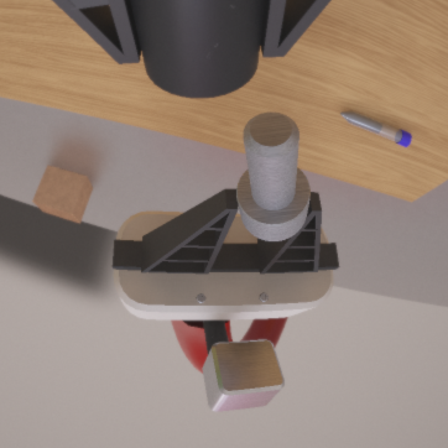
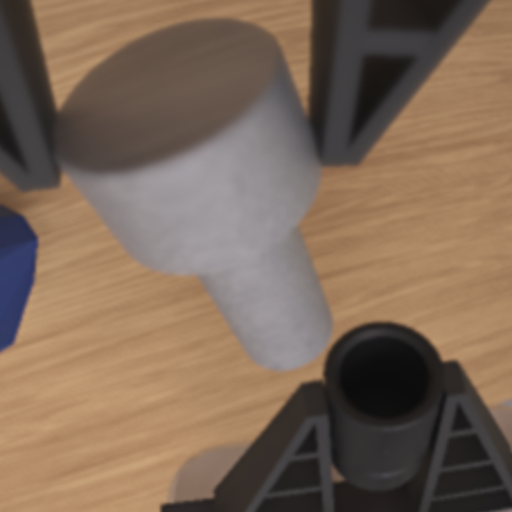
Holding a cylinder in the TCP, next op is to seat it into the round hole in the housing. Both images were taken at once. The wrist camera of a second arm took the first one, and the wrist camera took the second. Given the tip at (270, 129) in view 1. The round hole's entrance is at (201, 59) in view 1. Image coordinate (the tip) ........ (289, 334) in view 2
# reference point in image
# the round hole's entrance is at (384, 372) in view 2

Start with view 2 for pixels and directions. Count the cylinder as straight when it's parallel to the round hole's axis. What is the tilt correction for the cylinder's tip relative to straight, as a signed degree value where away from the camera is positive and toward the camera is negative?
-2°
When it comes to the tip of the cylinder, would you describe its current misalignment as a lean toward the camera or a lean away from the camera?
Away
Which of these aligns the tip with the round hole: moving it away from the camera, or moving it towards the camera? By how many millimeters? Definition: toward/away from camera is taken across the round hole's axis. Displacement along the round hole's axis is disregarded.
Away, 5.2 mm
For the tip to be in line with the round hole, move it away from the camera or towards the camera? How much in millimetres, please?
Away, 5.2 mm
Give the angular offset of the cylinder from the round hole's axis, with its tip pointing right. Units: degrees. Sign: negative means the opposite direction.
9
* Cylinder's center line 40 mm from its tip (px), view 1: (273, 198)
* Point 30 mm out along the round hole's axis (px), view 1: (205, 142)
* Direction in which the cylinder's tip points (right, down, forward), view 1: [-0.24, -0.48, -0.85]
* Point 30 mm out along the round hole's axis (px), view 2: (392, 271)
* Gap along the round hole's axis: 21.5 mm
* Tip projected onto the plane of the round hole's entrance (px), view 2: (299, 397)
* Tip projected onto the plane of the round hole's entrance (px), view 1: (283, 66)
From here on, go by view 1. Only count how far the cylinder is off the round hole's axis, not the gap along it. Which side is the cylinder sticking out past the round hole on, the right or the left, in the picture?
right
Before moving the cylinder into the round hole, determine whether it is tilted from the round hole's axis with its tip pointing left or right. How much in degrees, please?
Left, 9 deg
